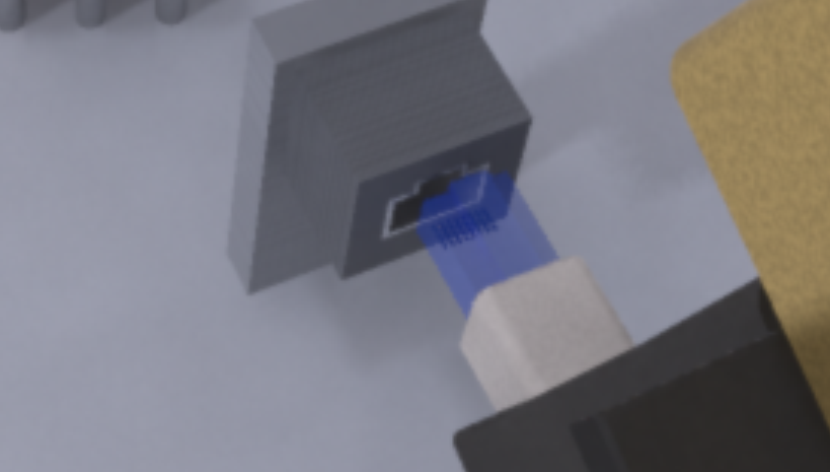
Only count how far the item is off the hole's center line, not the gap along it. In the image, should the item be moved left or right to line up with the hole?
Left
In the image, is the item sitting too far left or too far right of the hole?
Right
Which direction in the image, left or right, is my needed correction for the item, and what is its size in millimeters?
Left, 2.8 mm
